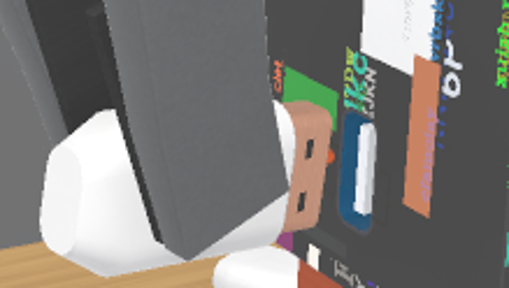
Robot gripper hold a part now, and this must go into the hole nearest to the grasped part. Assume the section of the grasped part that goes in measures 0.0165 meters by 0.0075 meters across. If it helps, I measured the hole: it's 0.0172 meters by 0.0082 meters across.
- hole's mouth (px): [357, 171]
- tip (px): [308, 163]
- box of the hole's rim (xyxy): [337, 107, 377, 235]
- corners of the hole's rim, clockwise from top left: [345, 107], [377, 124], [369, 235], [337, 216]
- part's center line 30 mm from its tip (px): [118, 191]
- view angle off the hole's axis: 56°
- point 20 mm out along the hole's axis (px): [239, 198]
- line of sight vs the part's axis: 50°
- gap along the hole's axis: 1.6 cm
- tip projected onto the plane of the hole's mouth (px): [404, 142]

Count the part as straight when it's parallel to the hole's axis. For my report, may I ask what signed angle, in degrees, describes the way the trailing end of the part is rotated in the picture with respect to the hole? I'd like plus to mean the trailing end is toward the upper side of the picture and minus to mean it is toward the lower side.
+3°

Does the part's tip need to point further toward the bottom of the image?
No

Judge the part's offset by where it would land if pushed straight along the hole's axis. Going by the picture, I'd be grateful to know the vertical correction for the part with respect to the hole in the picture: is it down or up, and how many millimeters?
Down, 3 mm

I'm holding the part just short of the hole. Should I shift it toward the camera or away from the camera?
I should shift it away from the camera.

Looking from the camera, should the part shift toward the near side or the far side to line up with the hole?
Far side

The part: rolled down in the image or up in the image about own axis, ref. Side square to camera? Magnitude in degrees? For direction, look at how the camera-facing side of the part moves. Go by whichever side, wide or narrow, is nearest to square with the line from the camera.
down, 23°

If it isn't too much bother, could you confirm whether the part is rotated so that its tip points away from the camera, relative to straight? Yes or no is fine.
Yes

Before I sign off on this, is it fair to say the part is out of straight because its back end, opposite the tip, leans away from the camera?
No
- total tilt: 8°
